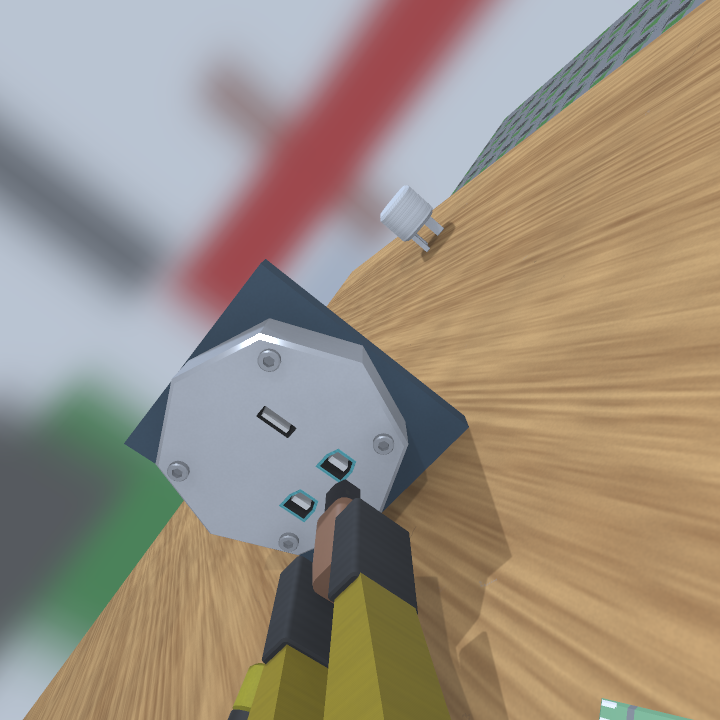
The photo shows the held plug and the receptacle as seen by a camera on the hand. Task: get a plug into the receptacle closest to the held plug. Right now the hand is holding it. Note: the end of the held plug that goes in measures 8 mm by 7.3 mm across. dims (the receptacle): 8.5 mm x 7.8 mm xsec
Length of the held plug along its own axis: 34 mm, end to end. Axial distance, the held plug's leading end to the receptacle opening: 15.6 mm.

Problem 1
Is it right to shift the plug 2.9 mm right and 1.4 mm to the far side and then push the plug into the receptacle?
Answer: Not yet. That move goes the wrong way. Move the plug 2.9 mm left and 1.4 mm to the far side. Then push it straight in.
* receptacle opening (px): (337, 465)
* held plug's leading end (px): (344, 492)
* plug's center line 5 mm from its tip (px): (344, 502)
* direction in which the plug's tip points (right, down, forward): [-0.03, -0.34, 0.94]
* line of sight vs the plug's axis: 35 deg
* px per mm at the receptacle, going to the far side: 2.7
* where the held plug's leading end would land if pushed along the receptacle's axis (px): (347, 462)
